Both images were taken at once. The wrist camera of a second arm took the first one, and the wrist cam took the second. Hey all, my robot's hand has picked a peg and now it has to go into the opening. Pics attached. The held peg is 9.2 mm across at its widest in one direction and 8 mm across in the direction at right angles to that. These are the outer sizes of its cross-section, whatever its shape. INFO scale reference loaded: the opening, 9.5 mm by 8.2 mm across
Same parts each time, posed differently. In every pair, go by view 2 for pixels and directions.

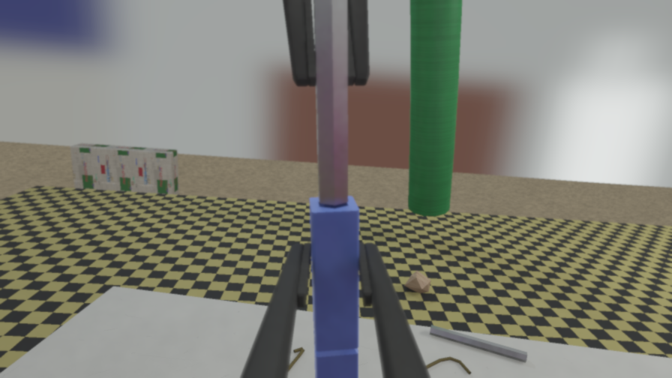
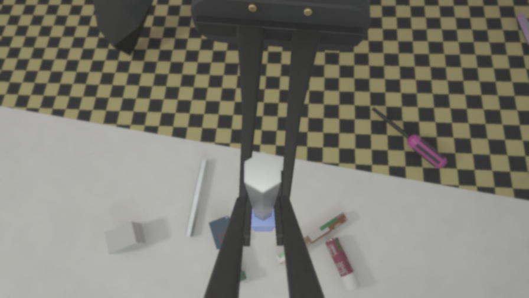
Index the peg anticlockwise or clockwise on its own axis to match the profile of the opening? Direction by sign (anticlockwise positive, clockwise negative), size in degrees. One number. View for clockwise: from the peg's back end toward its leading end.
0
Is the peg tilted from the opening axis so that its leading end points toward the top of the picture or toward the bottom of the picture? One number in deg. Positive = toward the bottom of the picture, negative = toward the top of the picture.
0
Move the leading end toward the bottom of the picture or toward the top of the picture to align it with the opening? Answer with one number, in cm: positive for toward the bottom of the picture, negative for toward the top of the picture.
0.0
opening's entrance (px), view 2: [263, 211]
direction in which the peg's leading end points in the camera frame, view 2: [-0.01, 0.28, 0.96]

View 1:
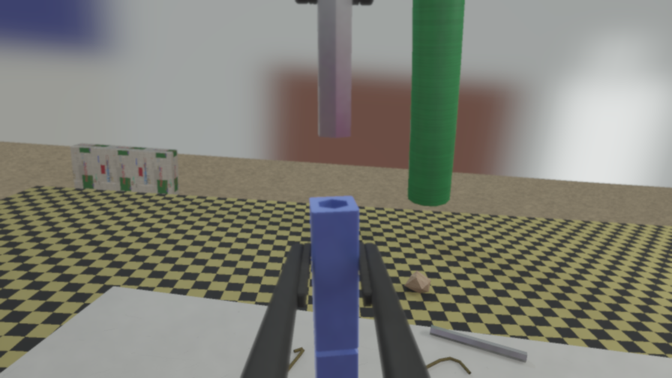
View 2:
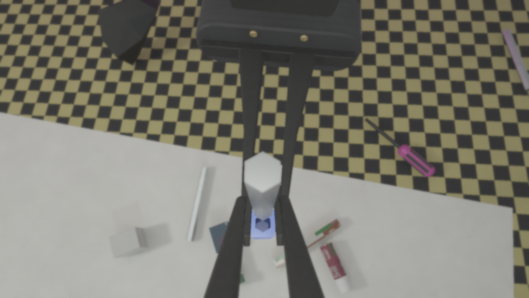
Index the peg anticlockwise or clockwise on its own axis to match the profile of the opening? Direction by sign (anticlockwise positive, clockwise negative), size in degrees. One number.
+1
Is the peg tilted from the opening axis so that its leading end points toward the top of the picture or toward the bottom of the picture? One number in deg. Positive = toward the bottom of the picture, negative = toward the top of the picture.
0
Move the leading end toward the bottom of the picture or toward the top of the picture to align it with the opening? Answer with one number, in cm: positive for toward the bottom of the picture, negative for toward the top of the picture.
+0.5
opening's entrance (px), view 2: [262, 223]
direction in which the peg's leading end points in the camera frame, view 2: [-0.01, 0.28, 0.96]

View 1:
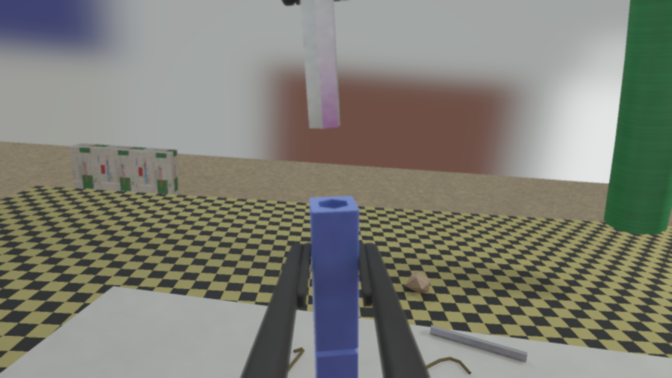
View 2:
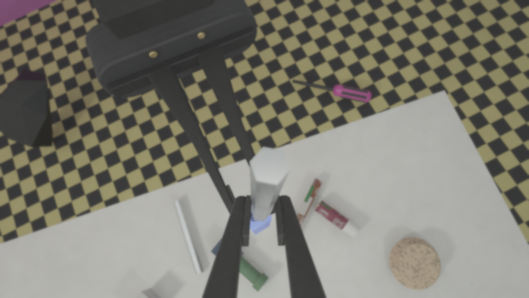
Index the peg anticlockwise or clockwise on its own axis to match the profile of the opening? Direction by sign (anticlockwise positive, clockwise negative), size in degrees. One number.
+12
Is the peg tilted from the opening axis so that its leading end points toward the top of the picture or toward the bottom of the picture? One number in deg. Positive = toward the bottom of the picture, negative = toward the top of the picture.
+2
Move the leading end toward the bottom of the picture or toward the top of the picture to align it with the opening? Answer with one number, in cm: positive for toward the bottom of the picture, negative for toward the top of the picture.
-0.2
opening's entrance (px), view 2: [255, 213]
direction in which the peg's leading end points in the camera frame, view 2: [-0.04, 0.31, 0.95]

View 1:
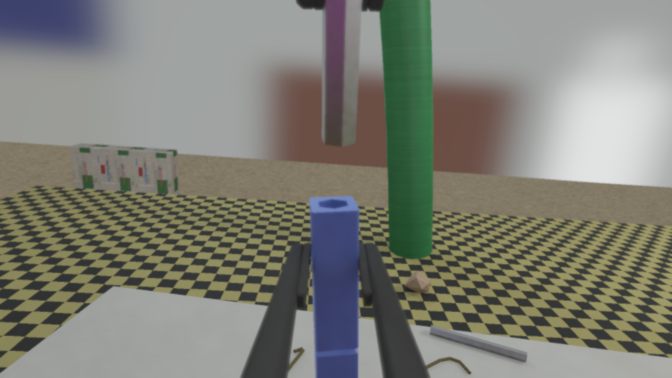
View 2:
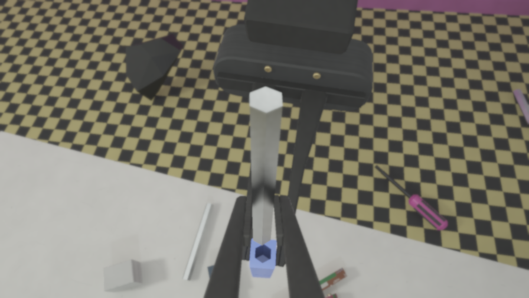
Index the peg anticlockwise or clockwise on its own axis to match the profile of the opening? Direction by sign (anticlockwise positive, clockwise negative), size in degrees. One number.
-5
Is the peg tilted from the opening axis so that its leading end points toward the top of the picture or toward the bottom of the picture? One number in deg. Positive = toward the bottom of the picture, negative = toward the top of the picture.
+12
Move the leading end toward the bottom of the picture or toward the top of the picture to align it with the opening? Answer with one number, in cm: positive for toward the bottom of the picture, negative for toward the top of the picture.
+0.5
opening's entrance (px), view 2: [263, 253]
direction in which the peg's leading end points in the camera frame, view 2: [-0.02, 0.61, 0.79]
